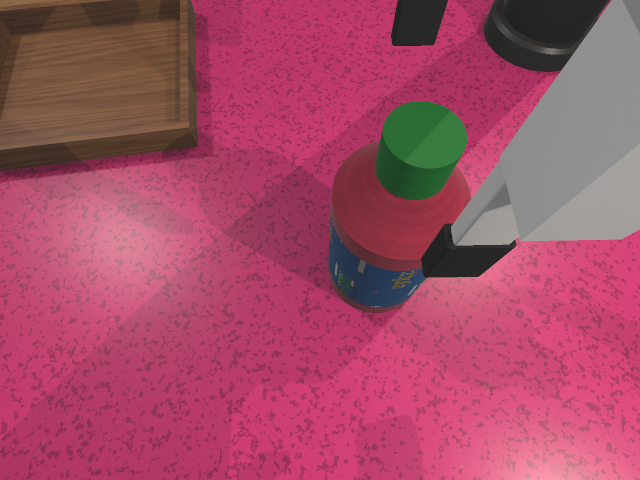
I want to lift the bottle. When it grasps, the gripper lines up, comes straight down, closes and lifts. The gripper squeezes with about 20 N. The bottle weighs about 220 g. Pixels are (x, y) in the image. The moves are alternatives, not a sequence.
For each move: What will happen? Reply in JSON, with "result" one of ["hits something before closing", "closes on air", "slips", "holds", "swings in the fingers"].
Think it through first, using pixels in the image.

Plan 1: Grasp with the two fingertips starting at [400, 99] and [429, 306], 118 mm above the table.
Way in: clear.
The fingers overlap it by 16 mm from their tips.
Width at the pads: 29 mm
Once gripped, the pads press on it head-on.
Weight: about 220 g
Center of mass: [386, 232], 2 mm horizontally from the middle of where it's gripped
The pads can hold that.
Answer: {"result": "holds"}

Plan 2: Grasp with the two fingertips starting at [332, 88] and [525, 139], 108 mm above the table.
Way in: clear.
Between the pads: nothing. They close 10 mm to the side of it.
Answer: {"result": "closes on air"}

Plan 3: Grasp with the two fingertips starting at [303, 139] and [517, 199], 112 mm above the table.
Way in: clear.
The fingers overlap it by 22 mm from their tips.
Width at the pads: 27 mm
Once gripped, the pads press on it head-on.
Weight: about 220 g
Center of mass: [386, 232], 1 mm horizontally from the middle of where it's gripped
The pads can hold that.
Answer: {"result": "holds"}

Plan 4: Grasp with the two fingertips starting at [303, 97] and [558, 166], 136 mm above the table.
Way in: clear.
Between the pads: nothing. They close 2 mm short of it.
Answer: {"result": "closes on air"}

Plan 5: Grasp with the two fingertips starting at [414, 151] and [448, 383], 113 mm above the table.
Way in: a finger hits the bottle at [406, 114].
Answer: {"result": "hits something before closing"}

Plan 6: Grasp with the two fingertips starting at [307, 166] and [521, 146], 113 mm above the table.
Way in: clear.
The fingers overlap it by 21 mm from their tips.
Width at the pads: 27 mm
Once gripped, the pads press on it head-on.
Weight: about 220 g
Center of mass: [386, 232], 6 mm horizontally from the middle of where it's gripped
The pads can hold that.
Answer: {"result": "holds"}
